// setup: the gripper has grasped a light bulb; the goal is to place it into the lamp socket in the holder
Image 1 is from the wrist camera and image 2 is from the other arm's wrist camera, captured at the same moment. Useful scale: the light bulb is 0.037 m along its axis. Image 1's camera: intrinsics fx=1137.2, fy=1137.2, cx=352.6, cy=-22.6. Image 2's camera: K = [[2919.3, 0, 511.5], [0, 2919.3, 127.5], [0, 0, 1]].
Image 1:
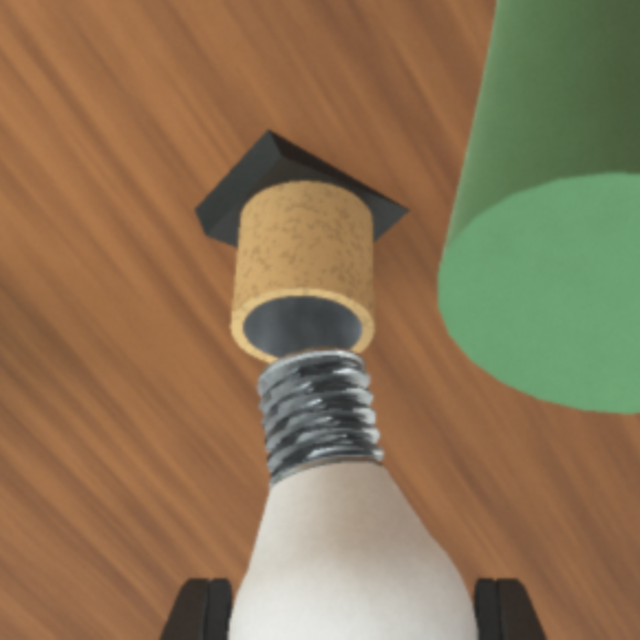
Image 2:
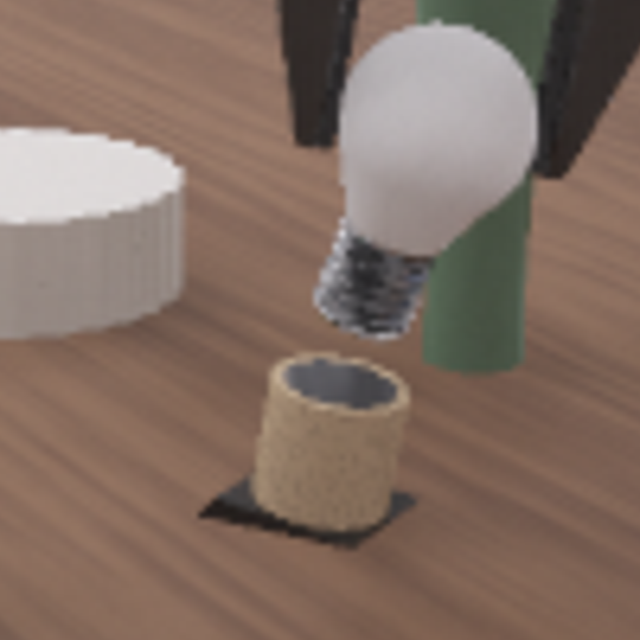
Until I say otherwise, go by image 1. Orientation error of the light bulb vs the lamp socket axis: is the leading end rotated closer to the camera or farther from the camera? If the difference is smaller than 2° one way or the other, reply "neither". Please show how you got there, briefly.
If it were straight, the light bulb would be seen about 60° from end-on
It's seen about 67° from end-on
Its rear end leans 67 - 60 = 7° farther from the camera, so its leading end points closer to the camera
Final answer: closer
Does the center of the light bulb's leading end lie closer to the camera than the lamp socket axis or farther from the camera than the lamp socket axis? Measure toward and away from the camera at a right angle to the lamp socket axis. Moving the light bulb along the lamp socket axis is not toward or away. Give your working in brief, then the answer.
Image 1: leading end at (311, 370), lamp socket at (302, 329)
Image 2: leading end at (358, 315), lamp socket at (340, 383)
Let g be the gap along the axis, d the offset away from image 1's camera, and s the offset to the right in image 1
s ≈ 1.1 mm
In image 1 it looks 4.1 mm out along the axis: 0.85 g + 0.53 d = 4.1
In image 2 it looks 8.2 mm out along the axis: 0.92 g - 0.38 d + 0.05 s = 8.2
Solving: g = 7.2 mm, d = -3.9 mm
Final answer: closer
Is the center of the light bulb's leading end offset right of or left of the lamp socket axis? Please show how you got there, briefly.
Leading end at (311, 370), lamp socket at (302, 329)
Gap along the axis ≈ 7.2 mm
Pushed straight in, it lands at (313, 310)
Its miss has a component of 10.2 px right
Scale that way ≈ 8.92 px/mm
Offset = 10.2 / 8.92 = 1.1 mm
Final answer: right
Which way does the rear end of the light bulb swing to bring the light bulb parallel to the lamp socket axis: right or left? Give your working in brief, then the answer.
Leading end at (311, 370)
20 mm back along its center line: (342, 572)
If it were straight, that would be at (305, 567)
The difference has a component of 37.3 px right
At about 10.66 px/mm, that's 37.3 / 10.66 = 3.5 mm
Its rear end leans asin(3.5 / 20) = 10° that way, so its leading end points left
Final answer: left
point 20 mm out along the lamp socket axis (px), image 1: (295, 507)
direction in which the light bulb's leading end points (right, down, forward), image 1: [-0.17, -0.73, 0.66]
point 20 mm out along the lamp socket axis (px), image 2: (370, 223)
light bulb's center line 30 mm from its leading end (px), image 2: (450, 93)
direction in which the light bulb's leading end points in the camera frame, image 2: [-0.36, 0.86, 0.36]
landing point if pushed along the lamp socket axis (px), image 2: (348, 371)
